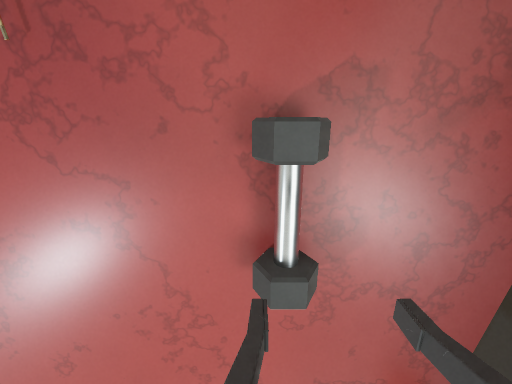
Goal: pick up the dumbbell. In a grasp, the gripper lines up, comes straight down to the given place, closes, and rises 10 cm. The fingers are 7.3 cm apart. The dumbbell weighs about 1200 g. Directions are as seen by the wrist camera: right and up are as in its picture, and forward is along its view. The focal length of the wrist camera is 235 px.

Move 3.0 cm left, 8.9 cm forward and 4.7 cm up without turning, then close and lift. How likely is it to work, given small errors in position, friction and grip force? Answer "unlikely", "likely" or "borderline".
likely
